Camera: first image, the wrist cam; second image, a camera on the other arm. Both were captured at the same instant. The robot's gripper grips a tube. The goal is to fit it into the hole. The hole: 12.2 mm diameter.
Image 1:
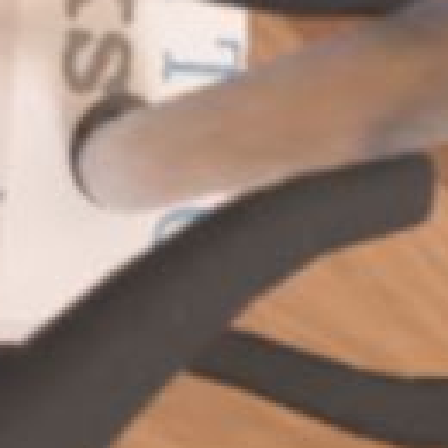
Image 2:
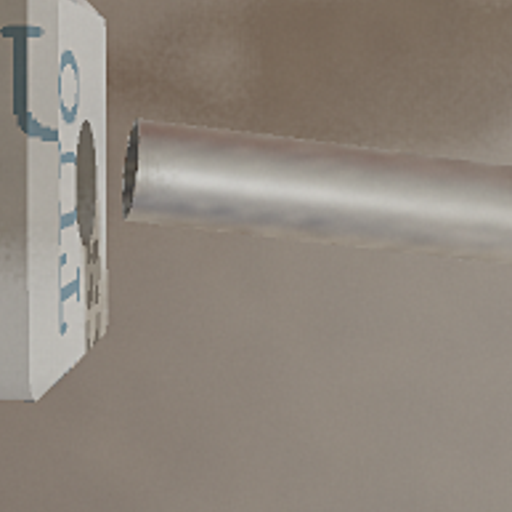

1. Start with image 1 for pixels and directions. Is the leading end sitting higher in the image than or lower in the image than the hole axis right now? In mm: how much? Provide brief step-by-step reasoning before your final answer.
Leading end at (129, 165), hole at (122, 152)
Gap along the axis ≈ 4.1 mm
Pushed straight in, it lands at (106, 164)
Its miss has a component of 12.8 px toward the bottom of the picture
Scale that way ≈ 9.76 px/mm
Offset = 12.8 / 9.76 = 1.3 mm
Answer: 1.3 mm lower
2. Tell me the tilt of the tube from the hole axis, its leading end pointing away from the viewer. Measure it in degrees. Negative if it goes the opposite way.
+16
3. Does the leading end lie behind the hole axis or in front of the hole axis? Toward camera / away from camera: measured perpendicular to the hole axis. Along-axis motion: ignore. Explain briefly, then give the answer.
Image 1: leading end at (129, 165), hole at (122, 152)
Image 2: leading end at (130, 169), hole at (86, 183)
Let g be the gap along the axis, d the offset away from image 1's camera, and s the offset downward in image 1
s ≈ 1.3 mm
In image 1 it looks 0.8 mm out along the axis: 0.55 g + 0.84 d - 0.01 s = 0.8
In image 2 it looks 4.3 mm out along the axis: 0.99 g - 0.17 d = 4.3
Solving: g = 4.1 mm, d = -1.7 mm
Answer: in front
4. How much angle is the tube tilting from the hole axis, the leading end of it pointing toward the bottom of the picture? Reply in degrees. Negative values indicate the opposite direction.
+7
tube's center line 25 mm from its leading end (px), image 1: (220, 137)
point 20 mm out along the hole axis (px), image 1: (242, 157)
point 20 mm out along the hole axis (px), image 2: (295, 183)
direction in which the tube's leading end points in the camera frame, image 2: [-0.98, -0.12, -0.13]
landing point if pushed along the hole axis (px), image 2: (89, 169)
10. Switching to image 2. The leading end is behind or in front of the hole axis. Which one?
behind
